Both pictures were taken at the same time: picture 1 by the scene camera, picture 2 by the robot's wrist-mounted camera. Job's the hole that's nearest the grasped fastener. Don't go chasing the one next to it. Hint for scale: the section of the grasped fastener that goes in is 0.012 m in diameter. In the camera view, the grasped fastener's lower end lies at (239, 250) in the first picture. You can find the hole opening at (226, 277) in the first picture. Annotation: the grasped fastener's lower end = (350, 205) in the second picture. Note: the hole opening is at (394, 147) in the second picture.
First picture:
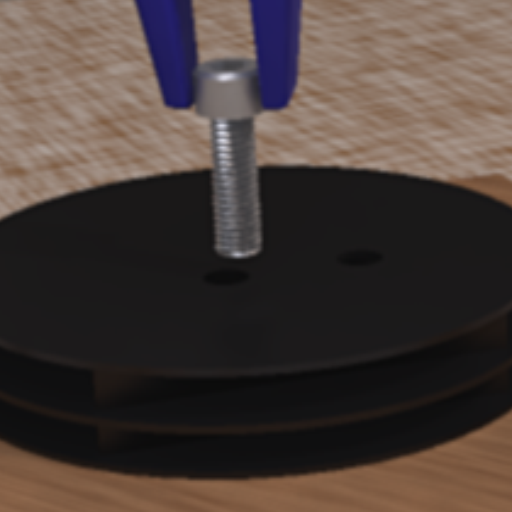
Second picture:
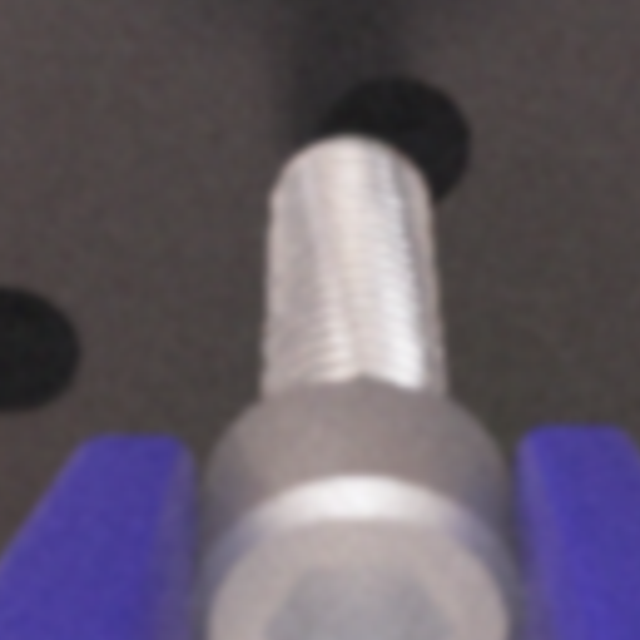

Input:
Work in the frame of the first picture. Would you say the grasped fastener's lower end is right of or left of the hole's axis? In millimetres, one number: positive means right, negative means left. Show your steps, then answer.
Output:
Leading end at (239, 250), hole at (226, 277)
Gap along the axis ≈ 7.1 mm
Pushed straight in, it lands at (240, 276)
Its miss has a component of 14.4 px right
Scale that way ≈ 3.85 px/mm
Offset = 14.4 / 3.85 = 3.7 mm
Answer: 3.7
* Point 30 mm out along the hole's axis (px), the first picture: (219, 167)
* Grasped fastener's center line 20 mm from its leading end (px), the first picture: (234, 176)
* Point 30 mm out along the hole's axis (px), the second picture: (408, 352)
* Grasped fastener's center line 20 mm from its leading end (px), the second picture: (352, 346)
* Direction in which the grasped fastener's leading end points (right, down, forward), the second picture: [-0.03, -0.43, 0.90]
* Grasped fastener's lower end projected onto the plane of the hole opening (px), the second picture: (349, 162)
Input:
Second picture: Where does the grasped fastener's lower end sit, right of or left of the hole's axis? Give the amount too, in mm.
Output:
3.6 mm left
